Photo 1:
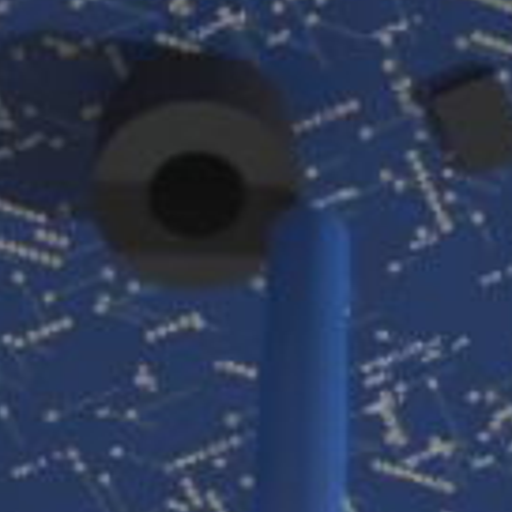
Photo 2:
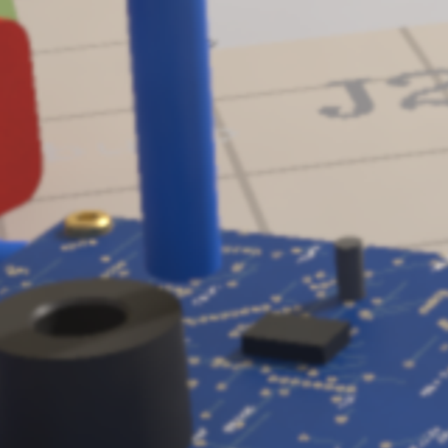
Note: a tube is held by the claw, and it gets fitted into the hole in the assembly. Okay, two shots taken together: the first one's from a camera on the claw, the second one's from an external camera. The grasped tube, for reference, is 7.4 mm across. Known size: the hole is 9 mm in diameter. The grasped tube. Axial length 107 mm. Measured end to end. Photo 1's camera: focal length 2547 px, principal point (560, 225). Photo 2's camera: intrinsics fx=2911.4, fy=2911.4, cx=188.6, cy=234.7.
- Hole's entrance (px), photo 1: (196, 197)
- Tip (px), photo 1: (308, 238)
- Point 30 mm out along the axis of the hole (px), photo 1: (191, 346)
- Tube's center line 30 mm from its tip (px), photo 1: (301, 424)
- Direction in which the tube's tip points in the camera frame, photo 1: [-0.07, -0.52, 0.85]
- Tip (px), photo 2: (183, 264)
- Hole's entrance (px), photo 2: (79, 316)
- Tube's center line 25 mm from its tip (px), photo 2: (167, 23)
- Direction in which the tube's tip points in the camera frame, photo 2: [0.06, 0.89, 0.46]
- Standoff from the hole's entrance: 2.9 mm
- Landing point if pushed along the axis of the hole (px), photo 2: (185, 292)
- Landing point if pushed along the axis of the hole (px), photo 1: (307, 225)

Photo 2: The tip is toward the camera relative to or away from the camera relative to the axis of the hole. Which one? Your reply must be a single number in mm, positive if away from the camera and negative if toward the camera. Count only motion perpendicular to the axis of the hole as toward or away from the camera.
3.5

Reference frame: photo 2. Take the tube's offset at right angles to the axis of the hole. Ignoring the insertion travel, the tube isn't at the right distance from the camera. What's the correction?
Bring it closer to the camera.

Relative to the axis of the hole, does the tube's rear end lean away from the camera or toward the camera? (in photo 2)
Toward
